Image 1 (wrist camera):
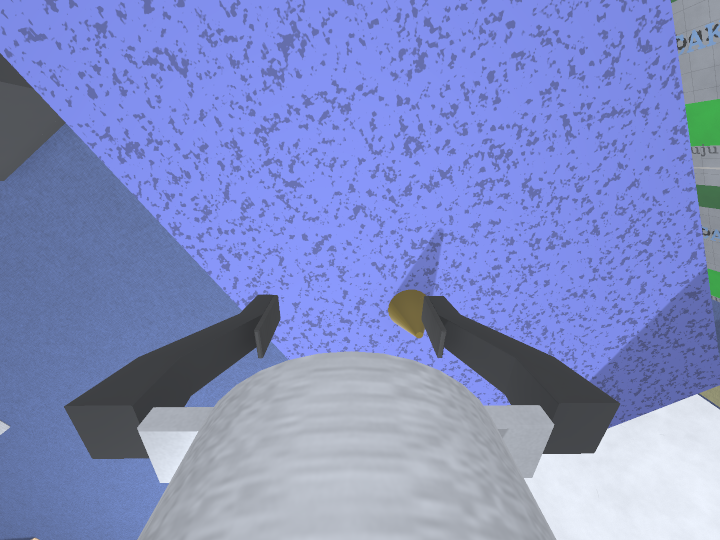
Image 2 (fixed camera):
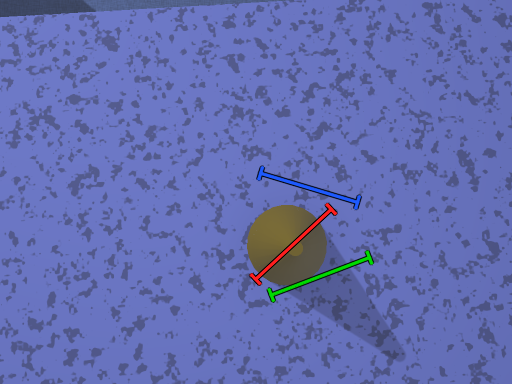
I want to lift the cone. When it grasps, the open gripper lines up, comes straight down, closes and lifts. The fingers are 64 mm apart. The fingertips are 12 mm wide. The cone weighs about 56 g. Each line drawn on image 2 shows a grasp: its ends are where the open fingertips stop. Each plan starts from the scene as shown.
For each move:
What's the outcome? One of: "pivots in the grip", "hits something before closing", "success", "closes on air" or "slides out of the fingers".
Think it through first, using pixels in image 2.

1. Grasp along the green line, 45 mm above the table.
Open fingertips: (271, 295) and (369, 257)
Way in: clear.
Between the pads: nothing. They close 5 mm to the side of it.
Answer: closes on air

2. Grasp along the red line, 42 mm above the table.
Open fingertips: (255, 279) and (331, 209)
Way in: clear.
The fingers overlap it by 18 mm from their tips.
Width at the pads: 22 mm
Once gripped, the pads press on it about 25° from head-on.
Weight: about 56 g
Center of mass: (289, 245), 1 mm horizontally from the middle of where it's gripped
The pads can hold that.
Answer: success
